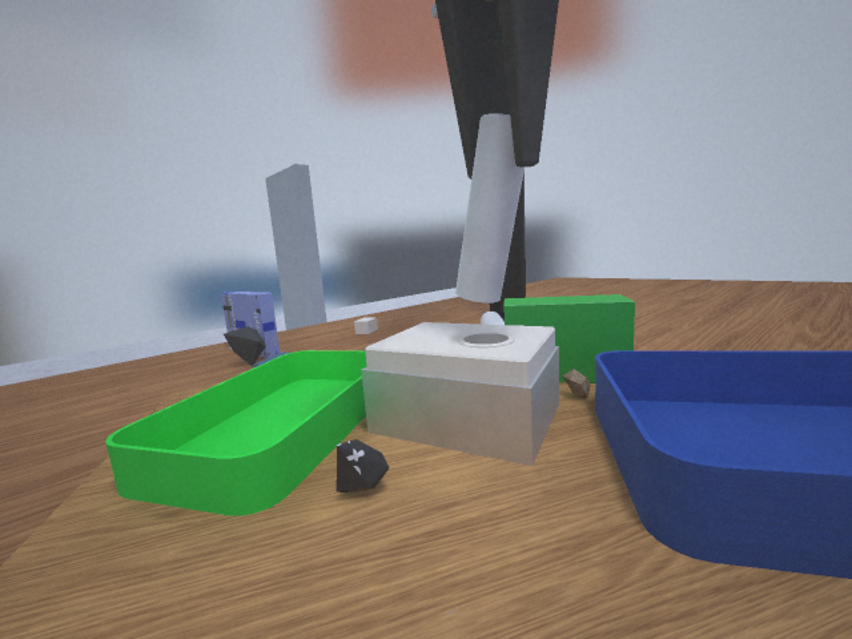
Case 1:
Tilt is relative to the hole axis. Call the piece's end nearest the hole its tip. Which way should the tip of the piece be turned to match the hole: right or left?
Right

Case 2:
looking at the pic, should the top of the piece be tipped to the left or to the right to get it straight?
left

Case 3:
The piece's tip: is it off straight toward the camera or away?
Away, by 7.5°.

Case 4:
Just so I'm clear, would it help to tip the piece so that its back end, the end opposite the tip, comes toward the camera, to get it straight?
No

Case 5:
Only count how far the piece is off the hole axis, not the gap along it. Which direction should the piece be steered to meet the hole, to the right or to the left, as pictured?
It should be steered to the right.

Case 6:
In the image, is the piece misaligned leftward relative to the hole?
Yes

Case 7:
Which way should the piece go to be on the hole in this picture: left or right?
right
